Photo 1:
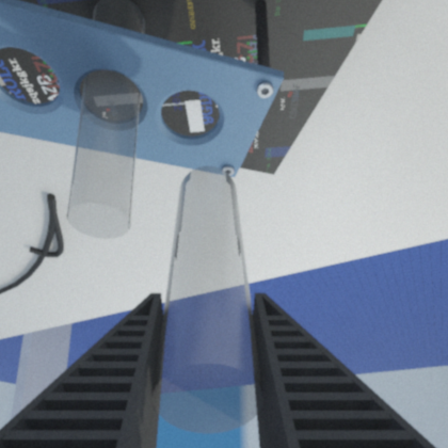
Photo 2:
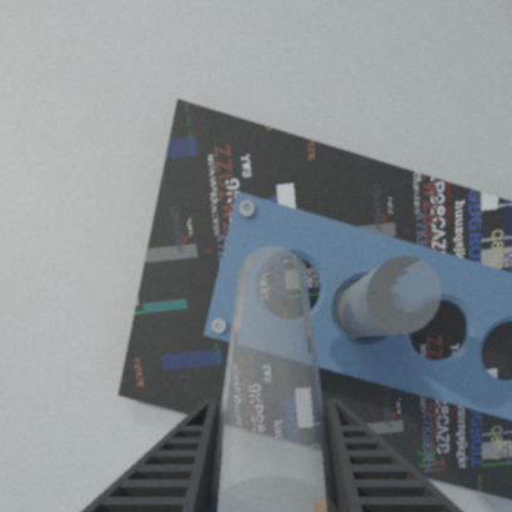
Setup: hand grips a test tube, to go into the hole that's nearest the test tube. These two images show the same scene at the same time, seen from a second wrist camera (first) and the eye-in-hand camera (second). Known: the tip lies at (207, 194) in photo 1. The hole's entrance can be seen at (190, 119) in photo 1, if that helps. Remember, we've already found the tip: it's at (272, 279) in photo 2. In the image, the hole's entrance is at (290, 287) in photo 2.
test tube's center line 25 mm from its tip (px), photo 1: (207, 224)
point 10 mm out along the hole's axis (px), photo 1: (189, 138)
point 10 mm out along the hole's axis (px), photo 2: (291, 284)
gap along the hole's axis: 39 mm
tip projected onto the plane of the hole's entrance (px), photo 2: (271, 292)
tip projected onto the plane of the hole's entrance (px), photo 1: (208, 116)

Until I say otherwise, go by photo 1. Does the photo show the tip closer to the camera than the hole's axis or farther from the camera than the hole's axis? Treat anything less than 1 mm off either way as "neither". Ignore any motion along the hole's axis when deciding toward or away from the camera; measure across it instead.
closer

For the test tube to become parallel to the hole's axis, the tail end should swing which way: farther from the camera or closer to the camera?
farther

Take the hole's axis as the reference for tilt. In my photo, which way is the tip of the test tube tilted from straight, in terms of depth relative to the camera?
Away from the camera

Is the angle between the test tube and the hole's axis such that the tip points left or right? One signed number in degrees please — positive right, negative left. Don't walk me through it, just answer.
1

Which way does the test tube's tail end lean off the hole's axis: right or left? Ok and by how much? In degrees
1° left
